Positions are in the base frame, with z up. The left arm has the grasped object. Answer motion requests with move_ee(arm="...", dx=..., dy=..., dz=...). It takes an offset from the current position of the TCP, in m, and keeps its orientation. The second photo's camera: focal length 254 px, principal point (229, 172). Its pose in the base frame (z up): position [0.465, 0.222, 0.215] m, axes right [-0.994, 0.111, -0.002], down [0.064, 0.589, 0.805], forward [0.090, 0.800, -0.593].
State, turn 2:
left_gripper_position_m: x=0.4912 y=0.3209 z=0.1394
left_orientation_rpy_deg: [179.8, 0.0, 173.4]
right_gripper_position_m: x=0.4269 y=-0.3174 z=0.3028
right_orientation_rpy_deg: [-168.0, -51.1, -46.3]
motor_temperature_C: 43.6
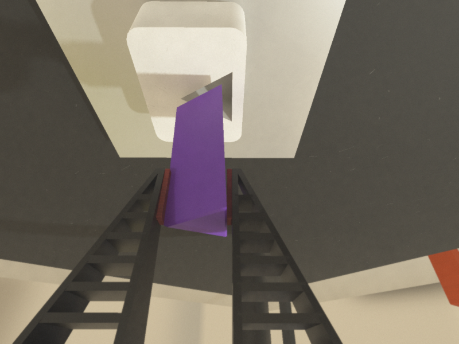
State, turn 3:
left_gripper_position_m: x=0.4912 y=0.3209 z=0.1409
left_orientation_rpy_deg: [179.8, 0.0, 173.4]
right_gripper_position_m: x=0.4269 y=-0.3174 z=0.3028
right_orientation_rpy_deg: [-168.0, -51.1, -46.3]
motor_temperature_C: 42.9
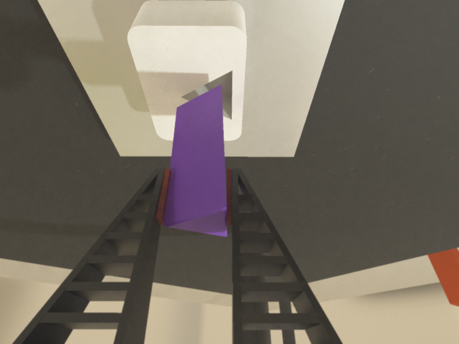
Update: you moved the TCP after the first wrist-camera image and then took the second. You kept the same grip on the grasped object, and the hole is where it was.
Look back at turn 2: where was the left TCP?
x=0.4912 y=0.3209 z=0.1394

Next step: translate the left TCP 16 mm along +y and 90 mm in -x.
move_ee(arm="left", dx=-0.0900, dy=0.0160, dz=0.0000)
